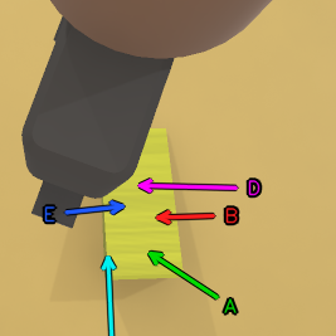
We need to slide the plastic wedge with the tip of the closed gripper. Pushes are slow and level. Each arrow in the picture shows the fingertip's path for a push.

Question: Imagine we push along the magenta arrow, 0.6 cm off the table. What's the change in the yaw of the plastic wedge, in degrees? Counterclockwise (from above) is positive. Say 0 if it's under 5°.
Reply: 32
